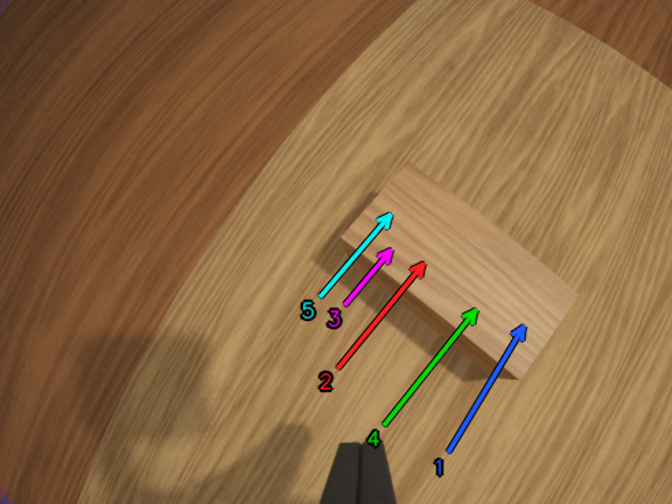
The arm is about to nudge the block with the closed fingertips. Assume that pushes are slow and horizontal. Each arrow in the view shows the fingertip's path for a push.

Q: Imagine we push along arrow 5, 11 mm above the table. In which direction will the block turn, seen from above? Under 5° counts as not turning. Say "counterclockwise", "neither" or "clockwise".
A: clockwise
